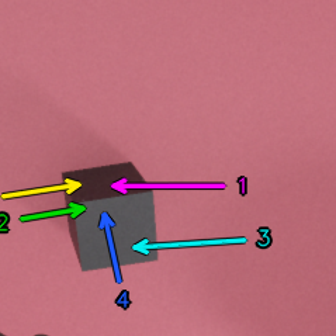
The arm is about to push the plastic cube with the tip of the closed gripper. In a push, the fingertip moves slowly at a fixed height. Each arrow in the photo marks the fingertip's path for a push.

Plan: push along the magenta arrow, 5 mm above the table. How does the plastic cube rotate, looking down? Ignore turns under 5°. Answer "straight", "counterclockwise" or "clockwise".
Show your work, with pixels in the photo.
The push goes from (223, 185) to (113, 185).
In the photo, it goes mostly left.
The center of mass is at (107, 214). Projected to the push's height, it's at (101, 202).
The push's line passes above the center of mass.
Pushing left, above the center of mass, turns it counterclockwise.
Answer: counterclockwise
